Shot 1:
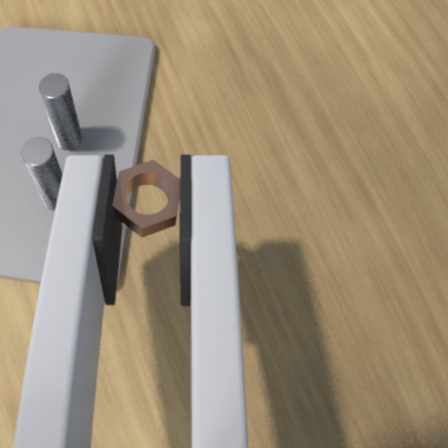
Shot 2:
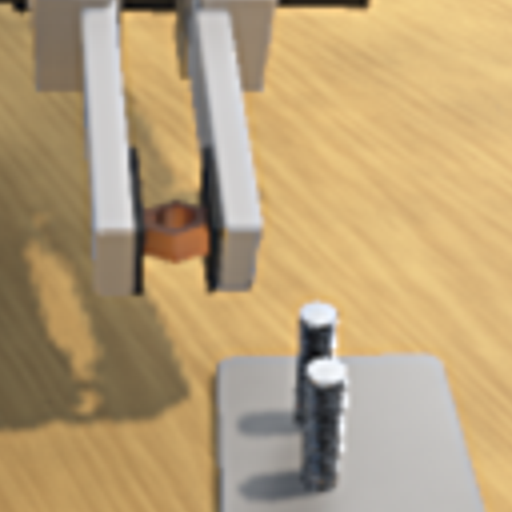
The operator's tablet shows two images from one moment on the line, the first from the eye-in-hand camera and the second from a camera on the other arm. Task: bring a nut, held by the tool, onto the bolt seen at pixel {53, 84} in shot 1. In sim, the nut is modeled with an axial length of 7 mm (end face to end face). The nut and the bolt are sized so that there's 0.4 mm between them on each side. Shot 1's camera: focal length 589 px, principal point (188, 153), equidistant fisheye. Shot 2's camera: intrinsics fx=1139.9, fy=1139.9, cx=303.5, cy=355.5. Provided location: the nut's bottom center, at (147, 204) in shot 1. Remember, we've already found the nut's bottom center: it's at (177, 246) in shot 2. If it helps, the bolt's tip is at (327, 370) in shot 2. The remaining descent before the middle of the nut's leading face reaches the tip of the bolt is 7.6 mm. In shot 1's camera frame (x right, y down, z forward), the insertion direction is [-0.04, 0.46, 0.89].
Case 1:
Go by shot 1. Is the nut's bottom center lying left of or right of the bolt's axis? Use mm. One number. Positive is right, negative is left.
15.2

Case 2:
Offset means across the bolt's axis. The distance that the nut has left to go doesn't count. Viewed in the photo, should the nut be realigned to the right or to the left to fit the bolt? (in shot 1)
Left

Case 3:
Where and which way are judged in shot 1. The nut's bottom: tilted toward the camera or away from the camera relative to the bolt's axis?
Away

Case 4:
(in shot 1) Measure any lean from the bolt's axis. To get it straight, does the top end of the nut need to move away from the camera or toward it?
Away

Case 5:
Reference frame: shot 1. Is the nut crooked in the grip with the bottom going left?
Yes

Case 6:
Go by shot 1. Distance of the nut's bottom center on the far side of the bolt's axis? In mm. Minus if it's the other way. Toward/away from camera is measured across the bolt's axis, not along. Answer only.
-39.9

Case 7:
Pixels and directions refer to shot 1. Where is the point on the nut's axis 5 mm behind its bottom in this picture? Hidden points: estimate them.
(147, 196)

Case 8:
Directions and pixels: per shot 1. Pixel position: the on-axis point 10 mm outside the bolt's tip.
(47, 61)

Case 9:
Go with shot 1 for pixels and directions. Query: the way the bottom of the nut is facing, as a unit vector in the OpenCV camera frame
[-0.07, 0.41, 0.91]

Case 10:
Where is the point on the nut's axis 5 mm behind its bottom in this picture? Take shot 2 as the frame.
(175, 224)

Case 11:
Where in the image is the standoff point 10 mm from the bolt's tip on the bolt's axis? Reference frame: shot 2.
(330, 328)

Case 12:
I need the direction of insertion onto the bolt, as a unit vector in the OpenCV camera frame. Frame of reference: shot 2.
[-0.05, 0.79, 0.61]

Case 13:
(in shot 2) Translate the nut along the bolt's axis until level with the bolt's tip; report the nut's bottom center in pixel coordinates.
(177, 277)

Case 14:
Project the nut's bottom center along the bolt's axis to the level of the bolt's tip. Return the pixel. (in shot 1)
(148, 217)

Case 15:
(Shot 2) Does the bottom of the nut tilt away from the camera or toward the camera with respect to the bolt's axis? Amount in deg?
2° toward
